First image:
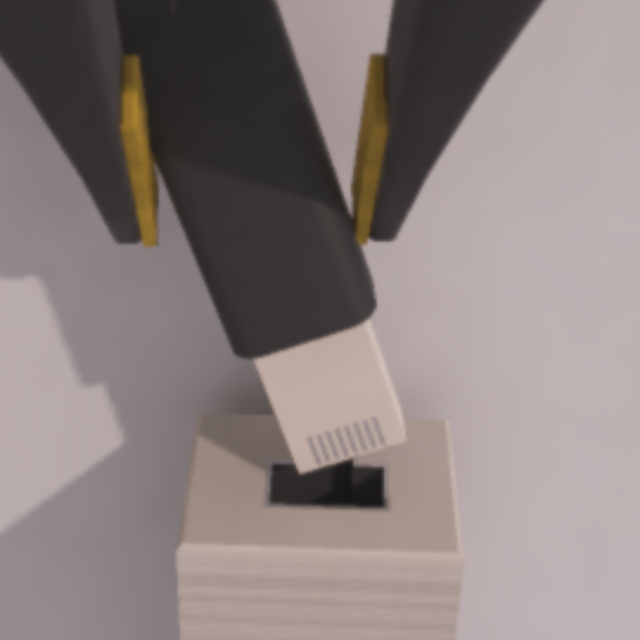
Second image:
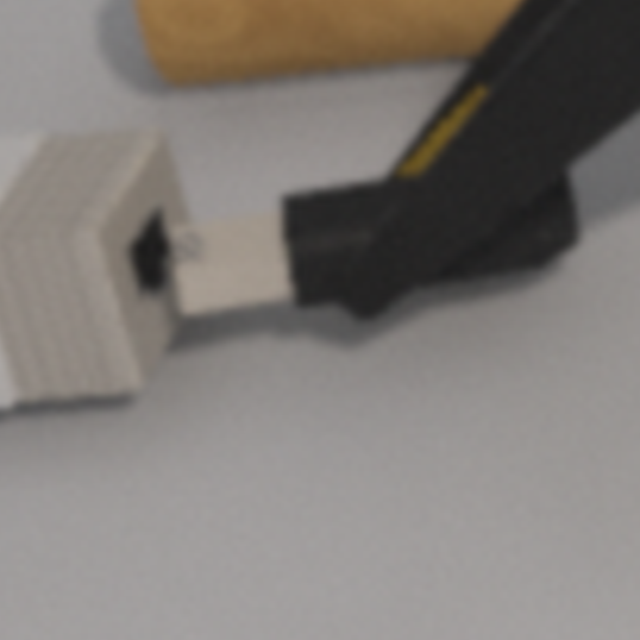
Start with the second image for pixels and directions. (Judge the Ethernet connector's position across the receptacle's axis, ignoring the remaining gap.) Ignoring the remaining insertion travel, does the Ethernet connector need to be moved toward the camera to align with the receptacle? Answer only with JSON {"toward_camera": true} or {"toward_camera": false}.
{"toward_camera": false}
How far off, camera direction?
1.2 mm too close to the camera.
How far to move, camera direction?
1.2 mm away from the camera.
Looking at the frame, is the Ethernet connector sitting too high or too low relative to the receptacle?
Too low
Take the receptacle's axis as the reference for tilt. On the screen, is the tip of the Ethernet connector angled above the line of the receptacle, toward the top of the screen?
No
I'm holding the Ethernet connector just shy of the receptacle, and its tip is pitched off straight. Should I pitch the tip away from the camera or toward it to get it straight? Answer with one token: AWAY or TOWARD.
AWAY
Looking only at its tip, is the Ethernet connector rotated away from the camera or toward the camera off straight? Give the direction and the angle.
Toward the camera, 21°
